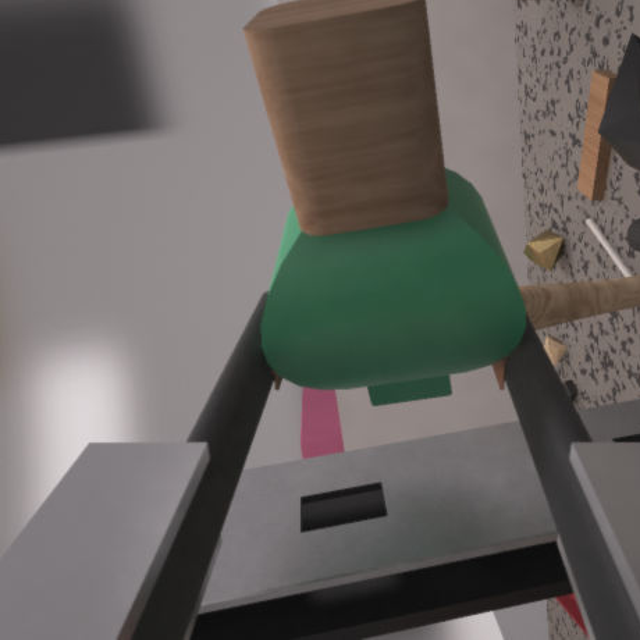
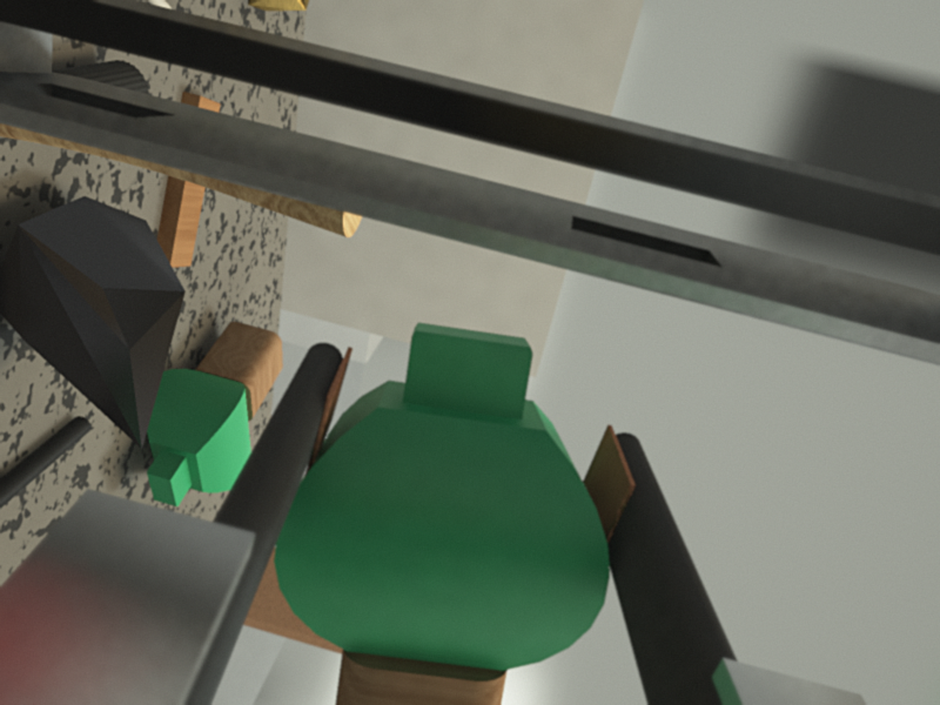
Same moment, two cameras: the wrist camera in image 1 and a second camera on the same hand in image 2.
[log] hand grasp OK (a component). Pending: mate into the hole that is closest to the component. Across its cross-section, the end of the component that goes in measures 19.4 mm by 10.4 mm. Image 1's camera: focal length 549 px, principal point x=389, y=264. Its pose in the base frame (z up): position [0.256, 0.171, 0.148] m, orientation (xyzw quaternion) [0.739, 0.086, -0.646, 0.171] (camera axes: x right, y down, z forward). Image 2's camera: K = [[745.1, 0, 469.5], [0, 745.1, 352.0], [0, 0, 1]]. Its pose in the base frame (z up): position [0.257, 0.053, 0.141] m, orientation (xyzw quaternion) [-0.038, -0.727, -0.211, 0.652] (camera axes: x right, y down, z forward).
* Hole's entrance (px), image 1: x=342, y=506
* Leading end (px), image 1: x=410, y=386
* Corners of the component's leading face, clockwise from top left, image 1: x=373, y=377, x=445, y=366, x=450, y=395, x=374, y=406
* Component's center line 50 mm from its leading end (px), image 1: x=375, y=207
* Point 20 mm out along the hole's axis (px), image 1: x=331, y=437
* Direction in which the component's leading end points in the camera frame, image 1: [0.16, 0.83, 0.54]
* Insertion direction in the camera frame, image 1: [0.09, 0.93, 0.36]
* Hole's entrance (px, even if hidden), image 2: x=638, y=257
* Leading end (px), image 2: x=472, y=334
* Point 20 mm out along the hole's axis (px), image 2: x=597, y=387
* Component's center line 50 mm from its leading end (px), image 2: x=429, y=613
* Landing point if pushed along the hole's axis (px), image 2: x=503, y=207
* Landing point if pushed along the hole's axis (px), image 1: x=417, y=455
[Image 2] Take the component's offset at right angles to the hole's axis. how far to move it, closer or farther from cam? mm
closer, 11.9 mm
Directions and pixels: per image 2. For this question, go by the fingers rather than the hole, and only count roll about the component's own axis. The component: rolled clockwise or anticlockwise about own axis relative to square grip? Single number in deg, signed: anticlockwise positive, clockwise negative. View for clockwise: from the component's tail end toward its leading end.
2
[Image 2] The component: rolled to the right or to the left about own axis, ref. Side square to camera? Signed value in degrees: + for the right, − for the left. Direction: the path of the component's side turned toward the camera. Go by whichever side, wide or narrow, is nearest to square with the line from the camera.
3
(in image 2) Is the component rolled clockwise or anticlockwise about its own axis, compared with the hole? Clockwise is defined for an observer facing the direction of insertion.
Clockwise
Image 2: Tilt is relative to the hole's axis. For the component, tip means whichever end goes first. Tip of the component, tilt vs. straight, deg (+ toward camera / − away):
-11°
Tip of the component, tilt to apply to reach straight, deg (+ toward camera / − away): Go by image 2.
11°
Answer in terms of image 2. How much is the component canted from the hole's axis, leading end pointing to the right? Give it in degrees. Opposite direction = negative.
-6
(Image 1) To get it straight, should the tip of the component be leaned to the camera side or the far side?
Lean it 11° to the camera side.
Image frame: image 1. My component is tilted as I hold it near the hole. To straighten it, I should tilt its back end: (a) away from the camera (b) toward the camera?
a
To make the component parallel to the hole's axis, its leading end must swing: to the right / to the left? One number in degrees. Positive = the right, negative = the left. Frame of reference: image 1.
-5
